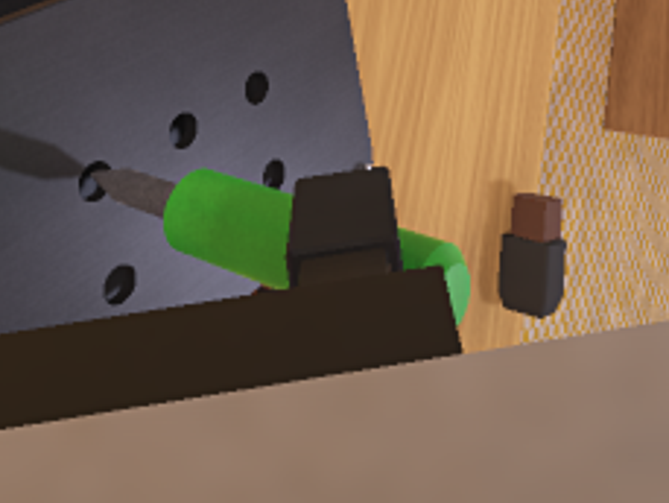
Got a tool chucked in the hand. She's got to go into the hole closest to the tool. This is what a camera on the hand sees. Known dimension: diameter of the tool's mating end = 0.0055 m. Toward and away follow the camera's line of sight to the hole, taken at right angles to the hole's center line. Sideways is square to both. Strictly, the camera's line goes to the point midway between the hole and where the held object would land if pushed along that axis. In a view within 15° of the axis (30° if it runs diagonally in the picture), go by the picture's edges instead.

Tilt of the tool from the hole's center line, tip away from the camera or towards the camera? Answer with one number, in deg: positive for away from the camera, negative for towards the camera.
-2
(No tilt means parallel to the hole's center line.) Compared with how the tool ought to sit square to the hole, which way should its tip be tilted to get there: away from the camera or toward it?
Away from the camera
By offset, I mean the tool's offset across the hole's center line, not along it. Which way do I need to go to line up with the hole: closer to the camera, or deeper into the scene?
Deeper into the scene.
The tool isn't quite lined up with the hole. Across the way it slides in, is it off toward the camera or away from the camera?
toward
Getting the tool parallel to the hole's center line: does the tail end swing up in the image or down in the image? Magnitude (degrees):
2 deg up
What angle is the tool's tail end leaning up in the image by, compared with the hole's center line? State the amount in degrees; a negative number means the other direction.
-2
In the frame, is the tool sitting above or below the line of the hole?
Above
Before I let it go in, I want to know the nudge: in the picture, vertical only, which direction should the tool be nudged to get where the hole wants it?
Down
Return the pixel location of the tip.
(92, 174)
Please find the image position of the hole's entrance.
(95, 181)
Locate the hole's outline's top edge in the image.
(103, 161)
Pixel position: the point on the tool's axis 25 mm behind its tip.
(193, 209)
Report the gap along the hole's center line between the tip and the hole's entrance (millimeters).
0.2
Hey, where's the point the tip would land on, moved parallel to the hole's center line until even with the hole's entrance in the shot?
(92, 174)
